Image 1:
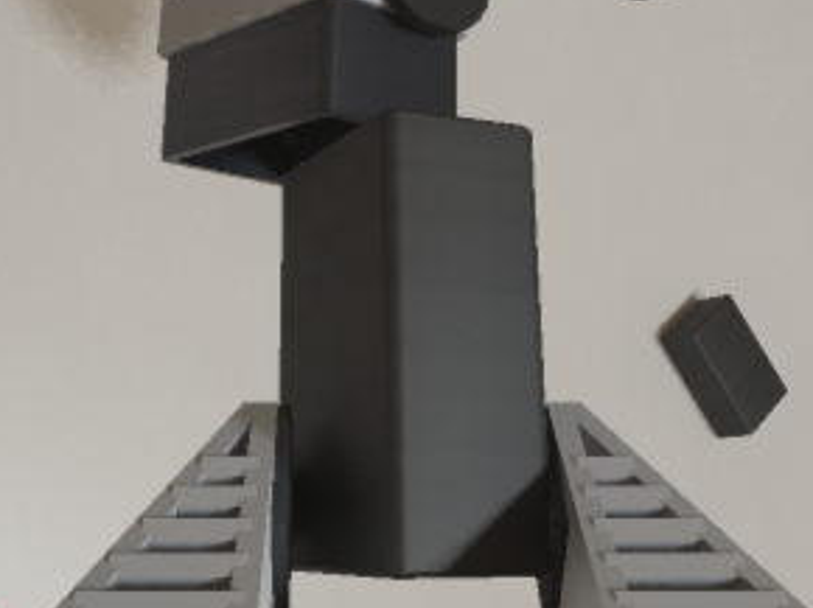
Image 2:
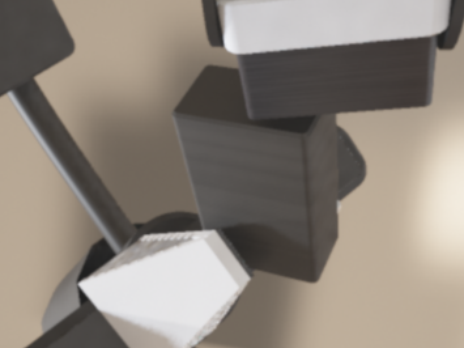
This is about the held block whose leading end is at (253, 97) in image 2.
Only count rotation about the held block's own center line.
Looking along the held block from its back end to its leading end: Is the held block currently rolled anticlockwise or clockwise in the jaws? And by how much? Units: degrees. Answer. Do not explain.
Clockwise, 24 degrees
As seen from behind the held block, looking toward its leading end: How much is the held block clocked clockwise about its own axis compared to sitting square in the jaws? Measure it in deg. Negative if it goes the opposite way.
+24
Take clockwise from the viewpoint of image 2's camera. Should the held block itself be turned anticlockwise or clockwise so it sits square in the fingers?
Clockwise
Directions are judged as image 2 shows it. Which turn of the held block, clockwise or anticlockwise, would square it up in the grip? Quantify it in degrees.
Clockwise, 24 degrees
